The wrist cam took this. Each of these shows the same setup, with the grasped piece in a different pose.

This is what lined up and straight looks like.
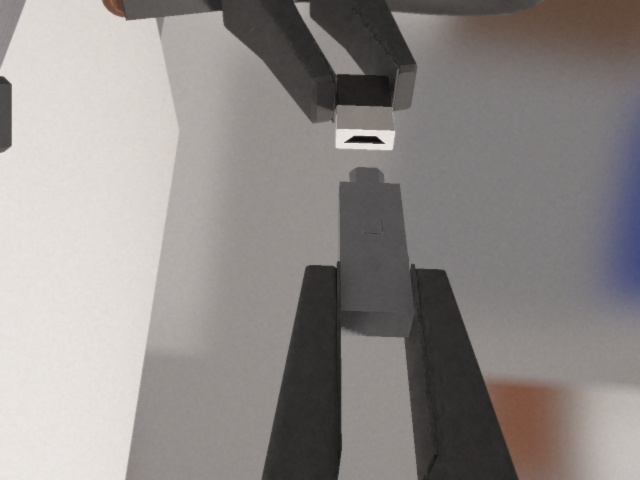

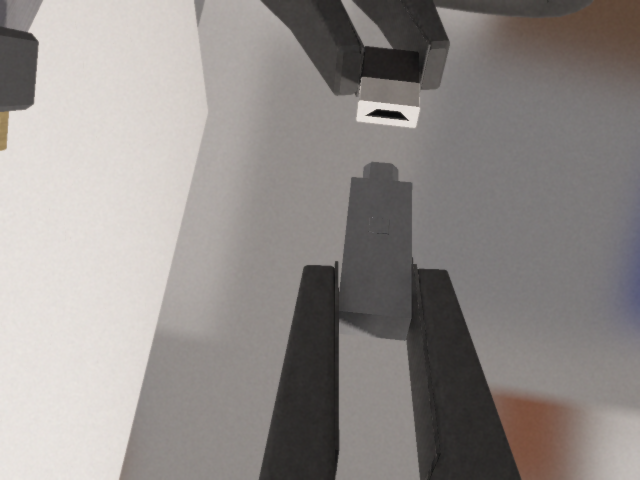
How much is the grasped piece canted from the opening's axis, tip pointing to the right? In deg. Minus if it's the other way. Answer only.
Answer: 0.2
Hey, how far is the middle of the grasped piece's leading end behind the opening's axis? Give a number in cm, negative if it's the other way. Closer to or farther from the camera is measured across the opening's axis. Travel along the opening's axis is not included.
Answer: 0.62
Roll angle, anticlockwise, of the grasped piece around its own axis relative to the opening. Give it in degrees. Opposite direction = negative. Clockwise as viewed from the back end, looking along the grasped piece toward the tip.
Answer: 1.9
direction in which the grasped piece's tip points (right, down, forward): [0.11, -0.75, 0.65]
